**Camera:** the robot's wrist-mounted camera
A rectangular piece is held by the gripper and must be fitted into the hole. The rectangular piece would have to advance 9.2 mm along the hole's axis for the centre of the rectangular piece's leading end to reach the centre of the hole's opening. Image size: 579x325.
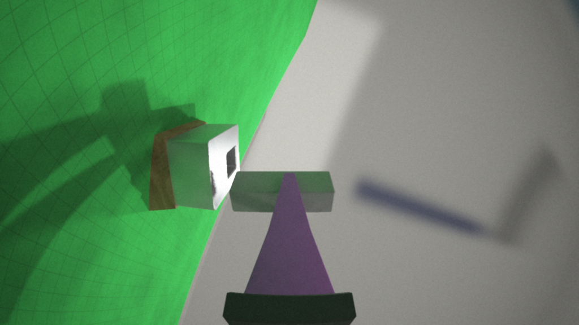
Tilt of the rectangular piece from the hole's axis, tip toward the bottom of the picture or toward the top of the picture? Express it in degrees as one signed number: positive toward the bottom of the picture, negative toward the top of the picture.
3
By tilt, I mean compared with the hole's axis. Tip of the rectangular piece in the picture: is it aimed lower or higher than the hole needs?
lower
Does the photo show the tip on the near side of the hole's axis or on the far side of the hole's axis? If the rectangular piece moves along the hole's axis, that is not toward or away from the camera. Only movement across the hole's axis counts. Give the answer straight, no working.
near side
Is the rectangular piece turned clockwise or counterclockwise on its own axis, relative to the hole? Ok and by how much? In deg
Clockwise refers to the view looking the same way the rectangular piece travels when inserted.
counterclockwise, 11 degrees
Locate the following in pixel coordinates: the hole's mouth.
(231, 161)
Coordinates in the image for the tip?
(234, 190)
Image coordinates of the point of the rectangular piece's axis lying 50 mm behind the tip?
(303, 191)
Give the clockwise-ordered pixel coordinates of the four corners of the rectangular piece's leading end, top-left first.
(236, 171), (239, 190), (232, 211), (228, 191)
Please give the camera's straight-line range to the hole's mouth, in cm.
18.3 cm
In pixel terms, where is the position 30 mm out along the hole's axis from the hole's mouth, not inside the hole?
(267, 163)
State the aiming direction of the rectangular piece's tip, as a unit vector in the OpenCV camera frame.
[-1.00, 0.00, 0.00]
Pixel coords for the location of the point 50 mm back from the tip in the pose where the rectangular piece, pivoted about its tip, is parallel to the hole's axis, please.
(303, 195)
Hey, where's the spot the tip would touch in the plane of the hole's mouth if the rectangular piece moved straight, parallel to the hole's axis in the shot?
(222, 189)
